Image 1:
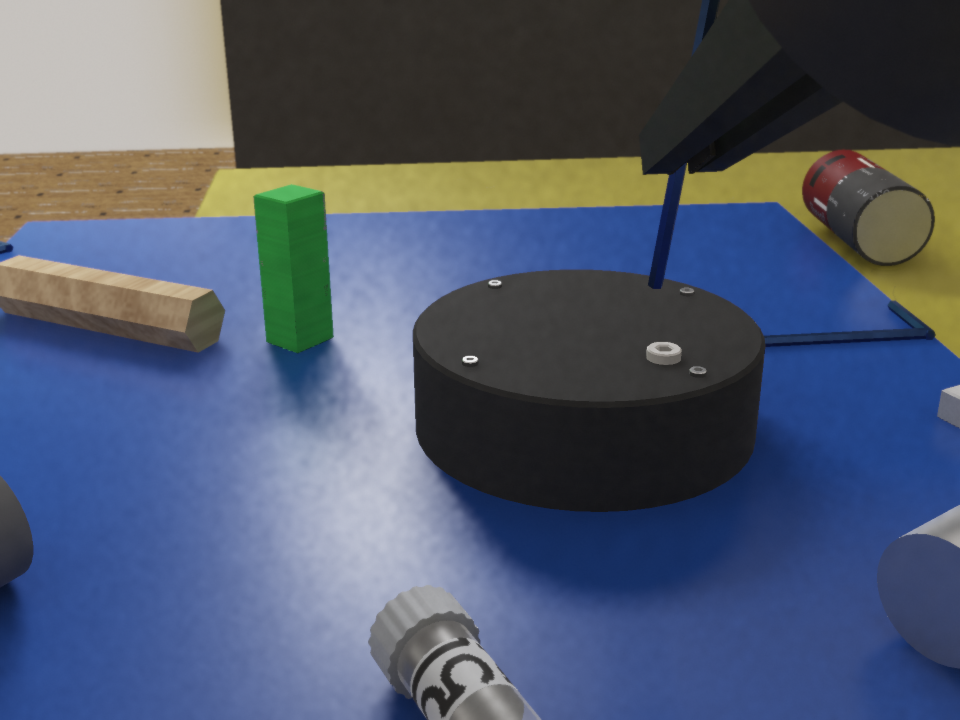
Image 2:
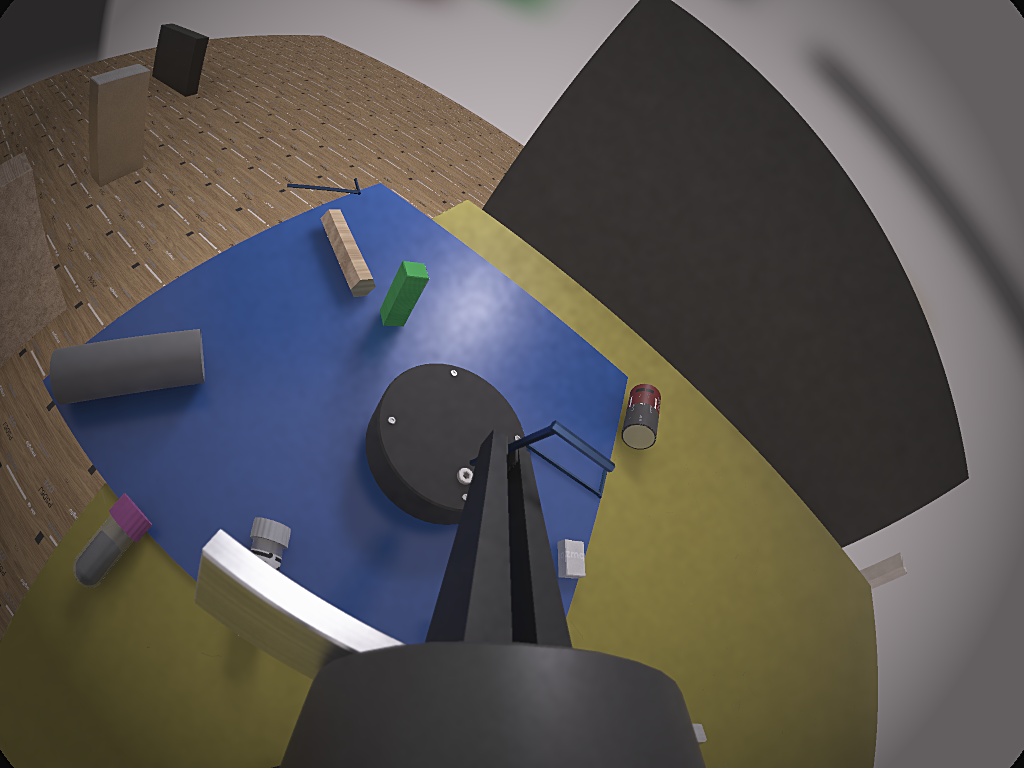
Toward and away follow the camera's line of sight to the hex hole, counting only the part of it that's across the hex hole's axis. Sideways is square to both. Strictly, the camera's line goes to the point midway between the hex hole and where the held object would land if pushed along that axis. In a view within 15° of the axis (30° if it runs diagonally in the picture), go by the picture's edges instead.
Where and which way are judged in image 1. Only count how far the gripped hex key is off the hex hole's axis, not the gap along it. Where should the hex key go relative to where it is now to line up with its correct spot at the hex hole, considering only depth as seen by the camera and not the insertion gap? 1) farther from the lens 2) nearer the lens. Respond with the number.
1
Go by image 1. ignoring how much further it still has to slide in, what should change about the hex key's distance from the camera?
make it farther
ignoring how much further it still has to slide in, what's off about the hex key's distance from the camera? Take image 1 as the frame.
it's too close
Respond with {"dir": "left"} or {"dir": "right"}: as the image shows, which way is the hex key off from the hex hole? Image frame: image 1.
{"dir": "left"}
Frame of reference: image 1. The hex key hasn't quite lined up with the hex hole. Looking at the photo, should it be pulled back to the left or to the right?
It should be pulled back to the right.
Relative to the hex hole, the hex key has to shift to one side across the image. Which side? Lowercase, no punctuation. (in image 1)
right
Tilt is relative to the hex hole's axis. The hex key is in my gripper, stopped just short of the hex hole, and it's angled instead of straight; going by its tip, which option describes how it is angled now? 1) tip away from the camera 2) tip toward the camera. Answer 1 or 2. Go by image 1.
1
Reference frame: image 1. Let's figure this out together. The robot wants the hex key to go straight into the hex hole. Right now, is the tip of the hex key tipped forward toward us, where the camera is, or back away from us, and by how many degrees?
Back away from us, 13 degrees.
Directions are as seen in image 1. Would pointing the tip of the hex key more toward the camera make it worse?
No
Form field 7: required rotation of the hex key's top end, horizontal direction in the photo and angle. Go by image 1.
Left, 6°
